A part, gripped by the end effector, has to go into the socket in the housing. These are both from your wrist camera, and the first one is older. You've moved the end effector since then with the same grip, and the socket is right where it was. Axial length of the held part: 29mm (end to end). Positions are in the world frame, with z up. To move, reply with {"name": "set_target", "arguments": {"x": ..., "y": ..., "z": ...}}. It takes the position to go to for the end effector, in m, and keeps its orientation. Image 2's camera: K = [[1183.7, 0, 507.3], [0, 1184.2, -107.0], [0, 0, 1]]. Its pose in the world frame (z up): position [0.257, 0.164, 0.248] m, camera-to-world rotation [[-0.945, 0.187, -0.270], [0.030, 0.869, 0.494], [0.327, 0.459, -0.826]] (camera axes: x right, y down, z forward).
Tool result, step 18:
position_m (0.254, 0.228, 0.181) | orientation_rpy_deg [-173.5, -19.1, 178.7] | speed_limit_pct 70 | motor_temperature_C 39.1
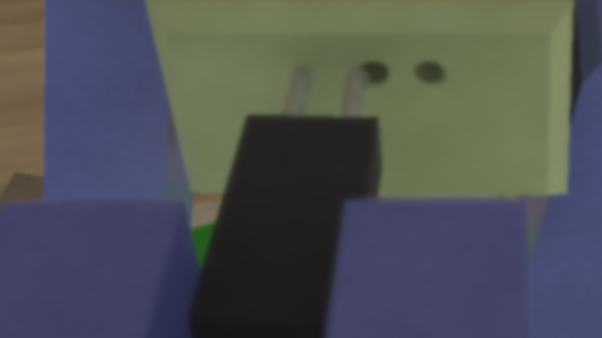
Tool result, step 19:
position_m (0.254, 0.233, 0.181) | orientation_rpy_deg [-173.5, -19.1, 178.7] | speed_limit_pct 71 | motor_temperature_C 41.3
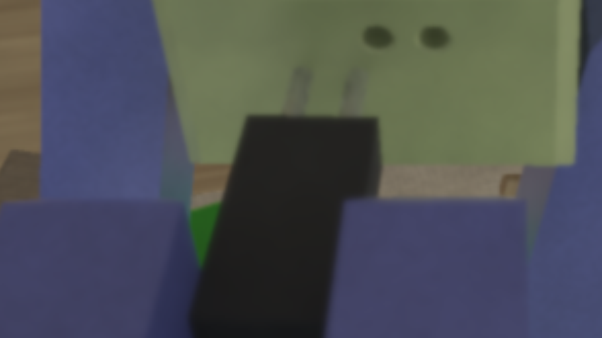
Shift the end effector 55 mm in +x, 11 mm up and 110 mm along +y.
{"name": "set_target", "arguments": {"x": 0.309, "y": 0.343, "z": 0.192}}

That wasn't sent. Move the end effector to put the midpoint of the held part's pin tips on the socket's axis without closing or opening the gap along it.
{"name": "set_target", "arguments": {"x": 0.247, "y": 0.229, "z": 0.184}}

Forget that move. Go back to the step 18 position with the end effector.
{"name": "set_target", "arguments": {"x": 0.254, "y": 0.228, "z": 0.181}}
